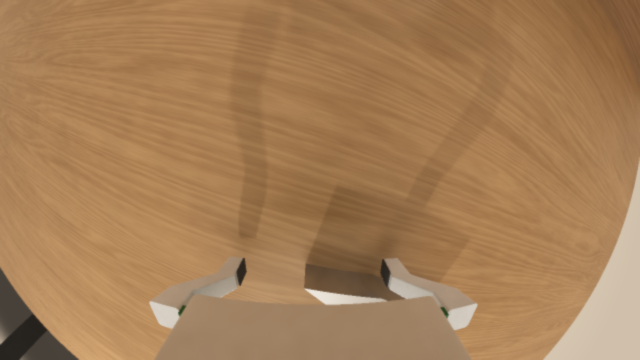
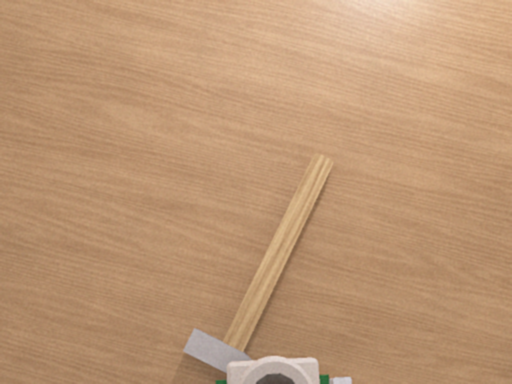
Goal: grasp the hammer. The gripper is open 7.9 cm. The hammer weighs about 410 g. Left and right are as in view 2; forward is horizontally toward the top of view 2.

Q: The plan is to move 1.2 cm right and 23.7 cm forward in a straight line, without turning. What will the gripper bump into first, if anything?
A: The hammer
